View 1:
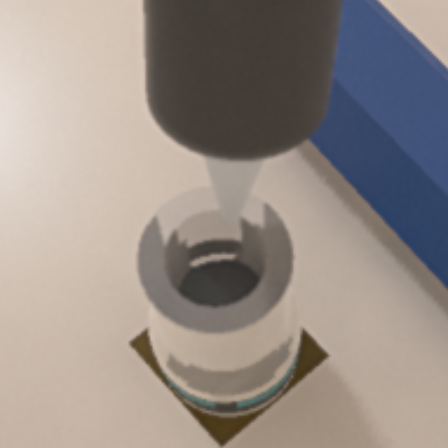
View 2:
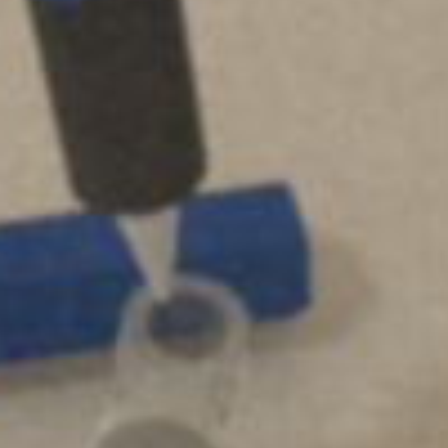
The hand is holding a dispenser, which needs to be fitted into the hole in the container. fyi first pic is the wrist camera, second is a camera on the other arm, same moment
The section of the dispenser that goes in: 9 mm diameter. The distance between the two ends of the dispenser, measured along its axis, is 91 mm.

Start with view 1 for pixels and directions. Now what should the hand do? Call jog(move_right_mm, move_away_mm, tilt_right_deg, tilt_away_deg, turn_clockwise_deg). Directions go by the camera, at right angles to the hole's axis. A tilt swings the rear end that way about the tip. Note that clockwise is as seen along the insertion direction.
jog(-2.0, -3.9, -5, -18, 0)
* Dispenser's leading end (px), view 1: (230, 215)
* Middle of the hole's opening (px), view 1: (215, 258)
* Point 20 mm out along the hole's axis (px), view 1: (205, 193)
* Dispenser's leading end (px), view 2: (163, 296)
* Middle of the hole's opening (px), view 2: (187, 325)
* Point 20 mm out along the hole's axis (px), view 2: (209, 216)
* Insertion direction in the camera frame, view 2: [-0.13, 0.59, 0.80]
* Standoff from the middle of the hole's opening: 1.4 mm
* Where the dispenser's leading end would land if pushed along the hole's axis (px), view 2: (162, 303)
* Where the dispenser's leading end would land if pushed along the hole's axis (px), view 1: (230, 220)
